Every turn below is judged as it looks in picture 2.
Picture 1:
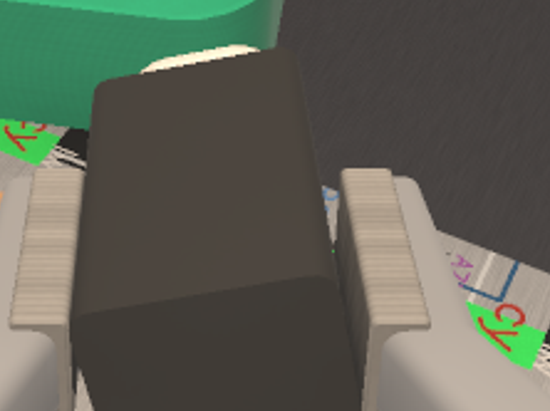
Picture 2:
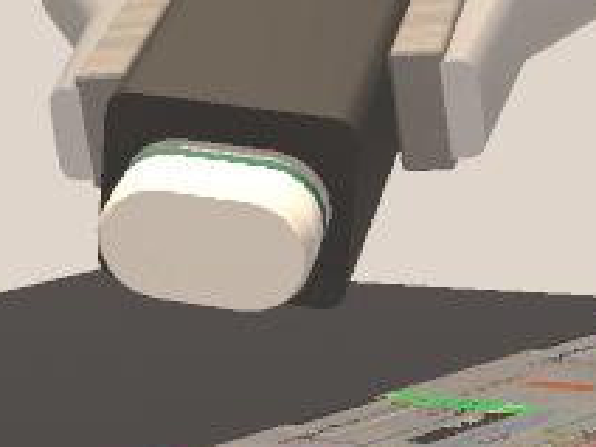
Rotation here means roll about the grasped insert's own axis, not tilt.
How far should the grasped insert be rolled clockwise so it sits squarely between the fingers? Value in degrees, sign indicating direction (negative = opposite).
-12
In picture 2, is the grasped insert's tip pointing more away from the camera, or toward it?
toward
